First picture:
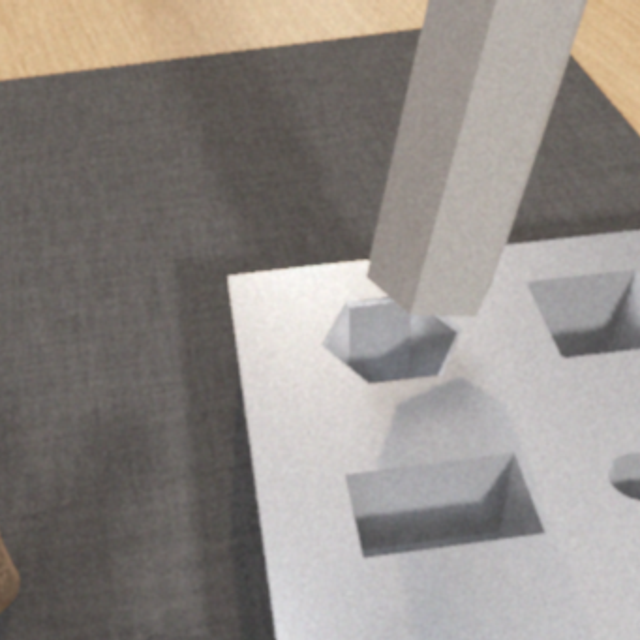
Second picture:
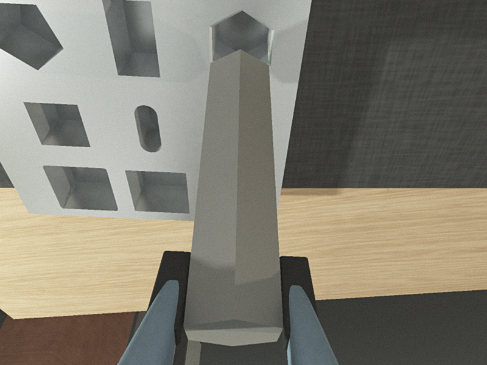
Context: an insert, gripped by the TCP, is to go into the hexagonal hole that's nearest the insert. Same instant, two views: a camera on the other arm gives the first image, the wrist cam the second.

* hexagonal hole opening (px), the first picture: (392, 336)
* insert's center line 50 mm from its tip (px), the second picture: (237, 171)
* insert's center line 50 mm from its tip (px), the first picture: (498, 37)
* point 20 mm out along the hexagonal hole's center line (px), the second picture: (239, 67)
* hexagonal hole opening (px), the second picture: (240, 46)
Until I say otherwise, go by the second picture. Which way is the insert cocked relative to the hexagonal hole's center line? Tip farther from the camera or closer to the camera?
closer
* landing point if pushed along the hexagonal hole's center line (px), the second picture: (240, 63)
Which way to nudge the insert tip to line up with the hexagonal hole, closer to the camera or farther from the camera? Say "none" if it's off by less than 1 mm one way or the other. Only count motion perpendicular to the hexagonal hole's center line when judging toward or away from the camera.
closer
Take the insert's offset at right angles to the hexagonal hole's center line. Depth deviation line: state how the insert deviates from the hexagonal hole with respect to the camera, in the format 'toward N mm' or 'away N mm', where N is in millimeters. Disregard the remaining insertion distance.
away 7.5 mm
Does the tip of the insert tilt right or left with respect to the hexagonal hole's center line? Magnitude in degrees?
left, 1.6 degrees
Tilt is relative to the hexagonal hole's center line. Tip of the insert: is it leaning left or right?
Left.
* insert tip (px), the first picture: (429, 280)
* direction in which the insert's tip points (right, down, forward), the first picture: [-0.15, 0.70, 0.70]
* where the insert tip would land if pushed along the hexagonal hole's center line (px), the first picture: (425, 332)
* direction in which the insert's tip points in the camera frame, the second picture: [0.01, -0.81, 0.59]
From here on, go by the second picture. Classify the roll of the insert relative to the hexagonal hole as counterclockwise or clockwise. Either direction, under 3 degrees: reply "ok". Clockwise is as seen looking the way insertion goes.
ok
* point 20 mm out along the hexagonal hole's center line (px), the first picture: (395, 261)
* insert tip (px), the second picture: (239, 78)
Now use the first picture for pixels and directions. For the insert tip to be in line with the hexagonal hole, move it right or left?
left
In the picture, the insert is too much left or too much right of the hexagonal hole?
Too much right
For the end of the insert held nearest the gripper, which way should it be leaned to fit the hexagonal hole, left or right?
left
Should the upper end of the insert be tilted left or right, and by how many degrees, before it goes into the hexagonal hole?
Left, 9.8 degrees
